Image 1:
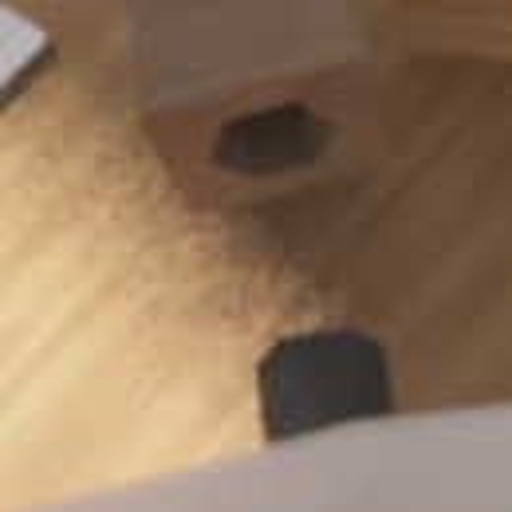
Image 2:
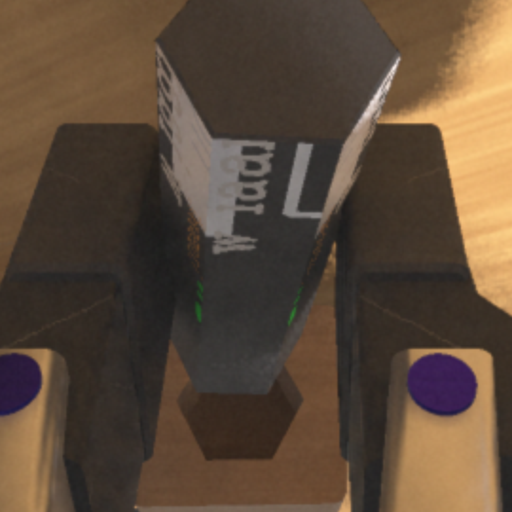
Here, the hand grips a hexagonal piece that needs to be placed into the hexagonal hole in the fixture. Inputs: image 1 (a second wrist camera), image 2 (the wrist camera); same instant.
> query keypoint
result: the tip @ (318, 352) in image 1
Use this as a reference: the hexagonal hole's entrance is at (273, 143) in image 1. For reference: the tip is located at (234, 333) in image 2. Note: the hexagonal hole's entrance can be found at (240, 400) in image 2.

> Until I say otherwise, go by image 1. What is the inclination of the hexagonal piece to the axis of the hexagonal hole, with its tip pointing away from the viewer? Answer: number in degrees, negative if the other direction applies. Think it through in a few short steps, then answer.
Tip at (318, 352)
10 mm back along its center line: (328, 426)
If it were straight, that would be at (334, 425)
The difference has a component of 0.0 px toward the viewer
At about 2.34 px/mm, that's 0.0 / 2.34 = 0.0 mm
Its tail end leans asin(0.0 / 10) = 0° that way
Answer: 0
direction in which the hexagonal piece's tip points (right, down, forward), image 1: [-0.12, -0.91, 0.39]
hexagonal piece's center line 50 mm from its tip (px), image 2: (263, 146)
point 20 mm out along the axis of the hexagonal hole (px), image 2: (236, 363)
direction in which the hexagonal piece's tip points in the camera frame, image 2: [-0.11, 0.56, 0.82]
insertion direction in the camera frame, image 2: [-0.03, 0.56, 0.82]
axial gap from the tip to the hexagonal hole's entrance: 32.2 mm
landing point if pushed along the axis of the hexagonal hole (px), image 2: (240, 398)
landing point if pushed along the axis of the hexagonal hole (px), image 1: (273, 144)
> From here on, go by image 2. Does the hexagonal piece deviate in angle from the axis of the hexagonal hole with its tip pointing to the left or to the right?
left
